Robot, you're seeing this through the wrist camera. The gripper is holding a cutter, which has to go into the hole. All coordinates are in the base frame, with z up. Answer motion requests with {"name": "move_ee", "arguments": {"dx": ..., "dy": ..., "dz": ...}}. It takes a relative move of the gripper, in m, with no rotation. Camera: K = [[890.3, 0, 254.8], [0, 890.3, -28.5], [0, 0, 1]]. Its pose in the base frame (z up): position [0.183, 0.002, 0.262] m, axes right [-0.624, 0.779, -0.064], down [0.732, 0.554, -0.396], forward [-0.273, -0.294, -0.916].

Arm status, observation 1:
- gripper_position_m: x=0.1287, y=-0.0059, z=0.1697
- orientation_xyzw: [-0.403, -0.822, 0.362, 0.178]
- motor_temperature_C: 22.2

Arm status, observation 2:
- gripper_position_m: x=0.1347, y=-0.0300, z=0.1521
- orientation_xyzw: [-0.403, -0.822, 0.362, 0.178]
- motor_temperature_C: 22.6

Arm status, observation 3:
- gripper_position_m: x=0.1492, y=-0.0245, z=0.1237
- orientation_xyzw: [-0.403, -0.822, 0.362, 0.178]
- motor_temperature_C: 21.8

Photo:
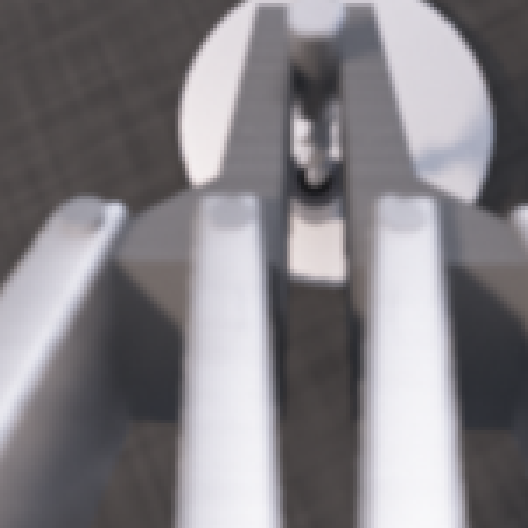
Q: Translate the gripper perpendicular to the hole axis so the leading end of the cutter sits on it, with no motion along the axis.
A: {"name": "move_ee", "arguments": {"dx": -0.0002, "dy": -0.0002, "dz": 0.0000}}

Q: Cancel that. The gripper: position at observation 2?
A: x=0.1347, y=-0.0300, z=0.1521

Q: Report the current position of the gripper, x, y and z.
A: x=0.1492, y=-0.0245, z=0.1237

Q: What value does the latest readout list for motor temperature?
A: 21.8 C
